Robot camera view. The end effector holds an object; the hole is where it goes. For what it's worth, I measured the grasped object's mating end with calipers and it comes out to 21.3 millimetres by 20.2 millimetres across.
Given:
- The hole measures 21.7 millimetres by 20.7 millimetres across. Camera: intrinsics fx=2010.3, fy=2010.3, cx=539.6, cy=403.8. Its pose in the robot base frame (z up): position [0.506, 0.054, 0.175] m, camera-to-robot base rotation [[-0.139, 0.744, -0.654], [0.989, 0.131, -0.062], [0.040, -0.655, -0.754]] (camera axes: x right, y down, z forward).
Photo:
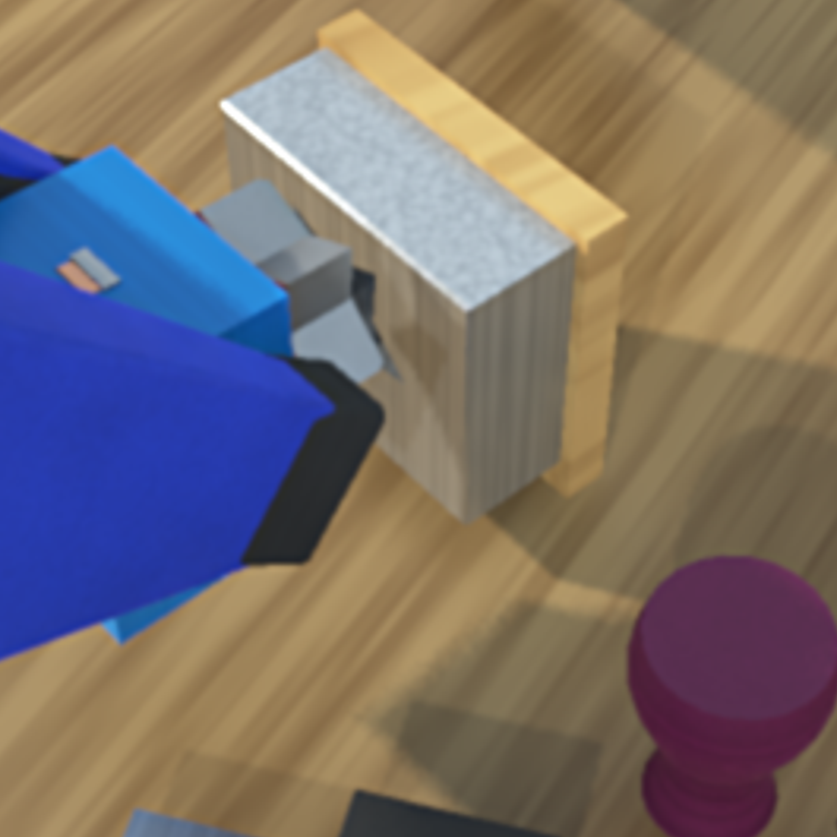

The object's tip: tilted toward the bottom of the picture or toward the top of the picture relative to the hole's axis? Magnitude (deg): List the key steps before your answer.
Tip at (315, 280)
10 mm back along its center line: (230, 329)
If it were straight, that would be at (230, 330)
The difference has a component of 0.9 px toward the top of the picture
At about 10.76 px/mm, that's 0.9 / 10.76 = 0.1 mm
Its tail end leans asin(0.1 / 10) = 1° that way, so its tip points toward the bottom of the picture
Answer: 1° down
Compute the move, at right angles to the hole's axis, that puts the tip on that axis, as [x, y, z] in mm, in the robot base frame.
[-4.2, -5.1, -13.2]
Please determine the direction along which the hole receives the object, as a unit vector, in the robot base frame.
[-0.77, 0.64, 0.00]
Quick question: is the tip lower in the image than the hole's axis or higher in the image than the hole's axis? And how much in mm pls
2.9 mm higher
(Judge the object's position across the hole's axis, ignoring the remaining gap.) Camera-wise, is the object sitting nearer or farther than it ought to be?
nearer
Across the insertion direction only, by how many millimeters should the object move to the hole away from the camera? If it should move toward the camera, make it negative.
+14.5 mm
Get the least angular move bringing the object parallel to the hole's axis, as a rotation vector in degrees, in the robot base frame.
[0, 1, 0]
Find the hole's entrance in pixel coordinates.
(336, 302)
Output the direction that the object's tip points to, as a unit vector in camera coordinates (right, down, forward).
[0.74, -0.48, 0.47]
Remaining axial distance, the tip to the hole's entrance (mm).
7.4 mm
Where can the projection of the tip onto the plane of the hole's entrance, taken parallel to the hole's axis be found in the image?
(374, 245)
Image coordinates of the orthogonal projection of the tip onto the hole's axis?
(280, 335)
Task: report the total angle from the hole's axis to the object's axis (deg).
1
